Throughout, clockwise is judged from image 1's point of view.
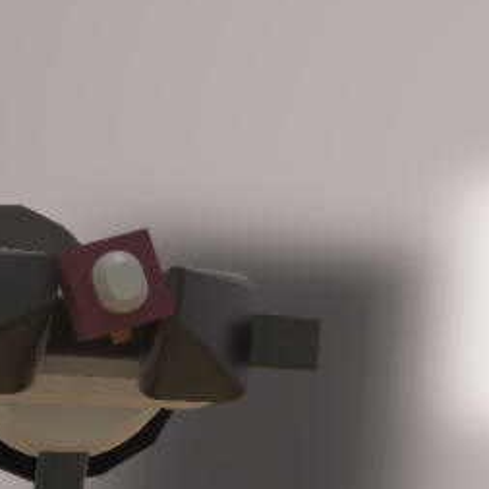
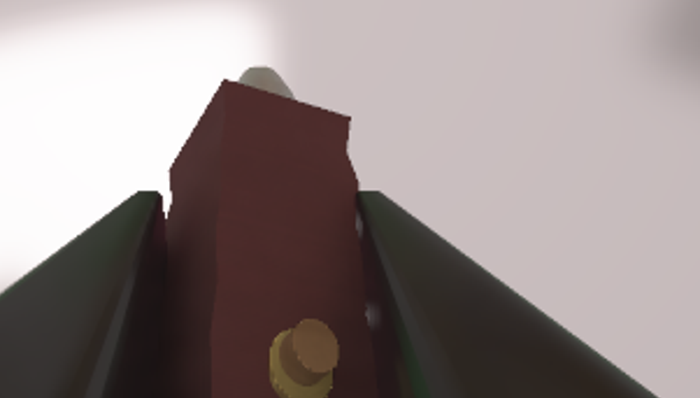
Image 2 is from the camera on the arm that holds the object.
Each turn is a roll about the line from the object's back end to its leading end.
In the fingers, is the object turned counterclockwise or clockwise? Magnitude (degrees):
counterclockwise, 24 deg
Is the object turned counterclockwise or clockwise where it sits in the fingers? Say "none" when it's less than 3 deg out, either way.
counterclockwise
